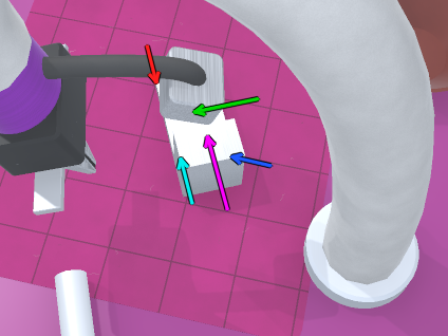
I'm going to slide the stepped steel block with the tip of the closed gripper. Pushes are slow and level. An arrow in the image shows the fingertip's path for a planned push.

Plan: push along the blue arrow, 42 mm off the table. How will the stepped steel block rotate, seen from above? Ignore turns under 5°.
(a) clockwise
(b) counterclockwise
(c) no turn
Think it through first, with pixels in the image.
The push goes from [270, 165] to [232, 156].
In the image, it goes mostly left.
The center of mass is at [202, 141]. Projected to the push's height, it's at [202, 129].
The push's line passes below the center of mass.
Pushing left, below the center of mass, turns it clockwise.
Answer: a
